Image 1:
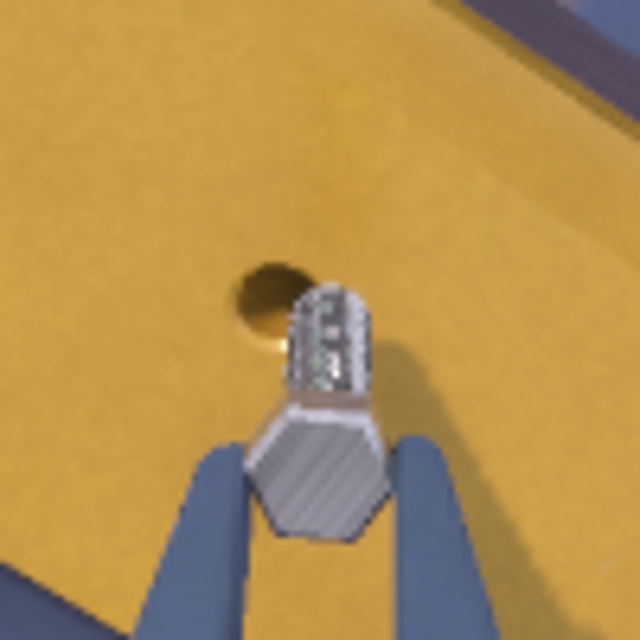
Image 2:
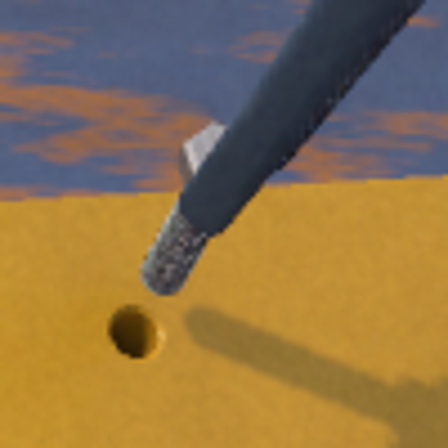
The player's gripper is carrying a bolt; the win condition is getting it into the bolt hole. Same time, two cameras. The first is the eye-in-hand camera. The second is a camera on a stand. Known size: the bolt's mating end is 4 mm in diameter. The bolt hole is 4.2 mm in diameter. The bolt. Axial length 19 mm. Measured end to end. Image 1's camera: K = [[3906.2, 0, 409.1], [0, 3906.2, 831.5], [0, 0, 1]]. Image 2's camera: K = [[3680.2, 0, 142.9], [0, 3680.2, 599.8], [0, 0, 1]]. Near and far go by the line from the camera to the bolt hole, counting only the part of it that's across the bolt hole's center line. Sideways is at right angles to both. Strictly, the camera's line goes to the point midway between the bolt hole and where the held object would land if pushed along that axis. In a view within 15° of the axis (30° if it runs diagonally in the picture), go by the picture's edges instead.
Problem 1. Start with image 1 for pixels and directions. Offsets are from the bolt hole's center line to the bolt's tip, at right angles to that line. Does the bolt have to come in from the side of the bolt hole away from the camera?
No
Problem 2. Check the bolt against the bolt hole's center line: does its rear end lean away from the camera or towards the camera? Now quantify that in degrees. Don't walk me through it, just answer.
towards, 9.5°
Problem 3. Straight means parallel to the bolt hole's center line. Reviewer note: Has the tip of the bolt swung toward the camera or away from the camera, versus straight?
The tip has swung 9.5° away from the camera.
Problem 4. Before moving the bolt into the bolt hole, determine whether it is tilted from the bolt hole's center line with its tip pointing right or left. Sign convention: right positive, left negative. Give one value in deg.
-1.4
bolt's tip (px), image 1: (331, 321)
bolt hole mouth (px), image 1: (278, 308)
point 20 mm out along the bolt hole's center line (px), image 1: (241, 533)
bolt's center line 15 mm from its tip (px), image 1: (322, 445)
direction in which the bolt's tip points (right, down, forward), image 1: [0.01, -0.48, 0.88]
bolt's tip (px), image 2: (161, 276)
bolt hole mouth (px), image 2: (136, 333)
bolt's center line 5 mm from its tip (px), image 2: (178, 246)
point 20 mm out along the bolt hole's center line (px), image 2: (226, 245)
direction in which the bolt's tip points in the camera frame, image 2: [-0.27, 0.42, 0.86]
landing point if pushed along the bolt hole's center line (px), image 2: (142, 295)
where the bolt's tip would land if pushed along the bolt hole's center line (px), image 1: (337, 275)
